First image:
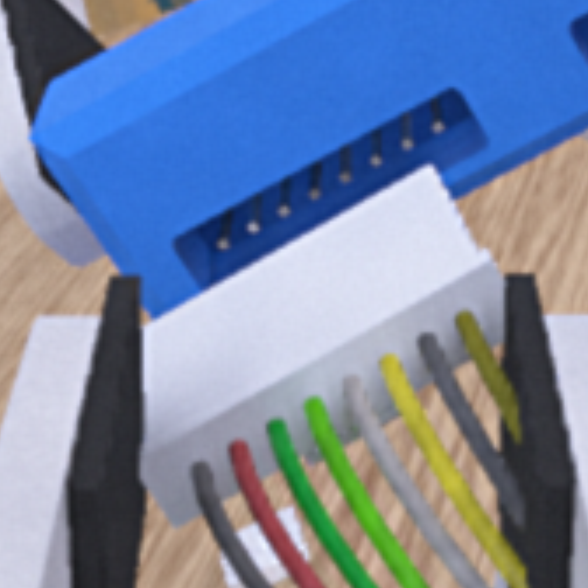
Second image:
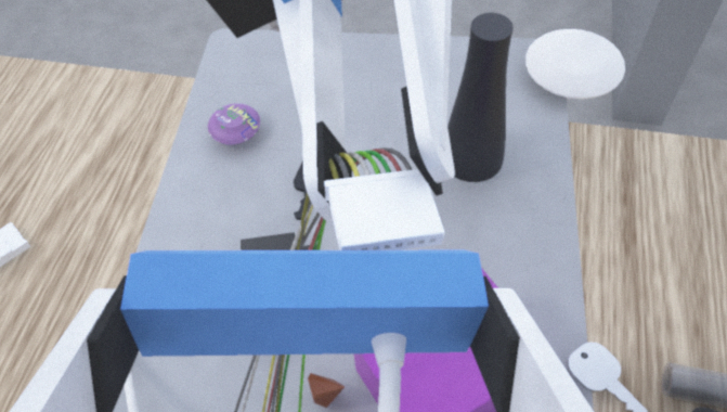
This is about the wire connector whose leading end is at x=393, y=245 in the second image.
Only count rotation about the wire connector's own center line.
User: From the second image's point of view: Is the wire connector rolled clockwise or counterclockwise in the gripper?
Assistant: clockwise
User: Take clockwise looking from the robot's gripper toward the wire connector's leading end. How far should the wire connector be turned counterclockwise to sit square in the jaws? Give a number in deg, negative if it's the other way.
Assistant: -29
